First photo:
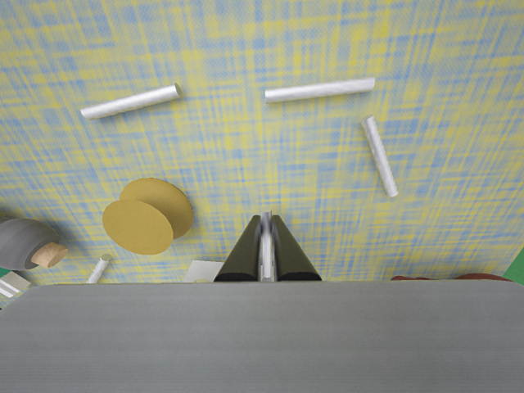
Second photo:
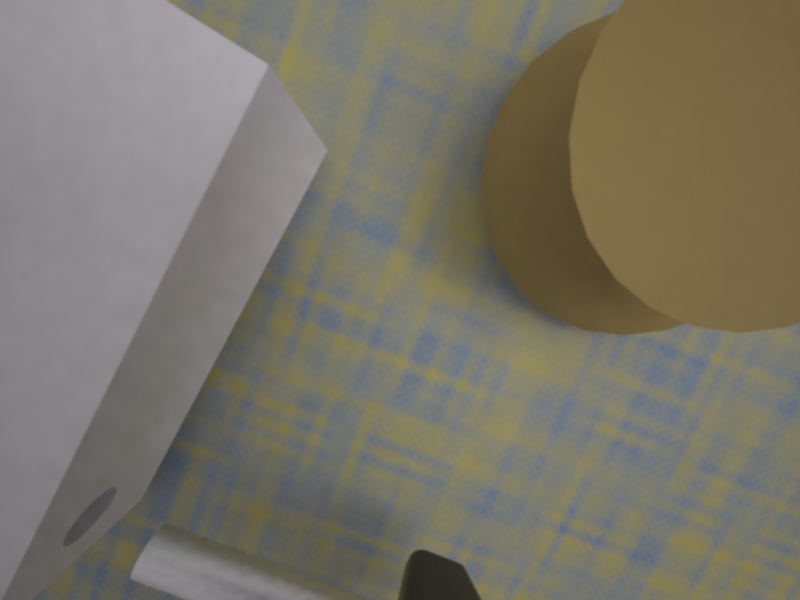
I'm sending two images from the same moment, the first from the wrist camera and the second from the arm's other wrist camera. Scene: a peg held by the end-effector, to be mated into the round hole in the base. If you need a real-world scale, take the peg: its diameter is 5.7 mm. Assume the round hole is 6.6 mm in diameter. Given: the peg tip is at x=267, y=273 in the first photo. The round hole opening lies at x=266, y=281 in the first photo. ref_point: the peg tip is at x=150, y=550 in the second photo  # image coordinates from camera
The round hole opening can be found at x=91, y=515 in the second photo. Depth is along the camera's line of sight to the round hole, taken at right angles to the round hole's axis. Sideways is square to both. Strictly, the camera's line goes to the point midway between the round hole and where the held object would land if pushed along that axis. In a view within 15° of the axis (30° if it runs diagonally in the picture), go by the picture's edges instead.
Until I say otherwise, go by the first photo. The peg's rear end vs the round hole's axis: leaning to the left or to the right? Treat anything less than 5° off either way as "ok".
Left
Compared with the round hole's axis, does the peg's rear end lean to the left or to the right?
Left
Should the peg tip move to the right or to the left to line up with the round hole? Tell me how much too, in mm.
0.4 mm right
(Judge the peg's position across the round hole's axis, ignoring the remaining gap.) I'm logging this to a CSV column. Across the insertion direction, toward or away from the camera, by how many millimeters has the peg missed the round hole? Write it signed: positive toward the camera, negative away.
1.1
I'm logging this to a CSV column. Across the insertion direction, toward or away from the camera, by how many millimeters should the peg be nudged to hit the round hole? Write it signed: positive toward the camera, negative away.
-1.1
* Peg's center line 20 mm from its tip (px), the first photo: x=266, y=248
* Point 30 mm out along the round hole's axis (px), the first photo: x=272, y=244
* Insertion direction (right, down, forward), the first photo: [-0.09, 0.89, 0.44]
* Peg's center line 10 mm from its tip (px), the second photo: x=233, y=580
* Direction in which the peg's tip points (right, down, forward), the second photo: [-0.91, -0.40, -0.07]
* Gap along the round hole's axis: 8.0 mm
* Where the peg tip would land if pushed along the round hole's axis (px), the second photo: x=85, y=518
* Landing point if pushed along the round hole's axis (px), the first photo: x=266, y=282
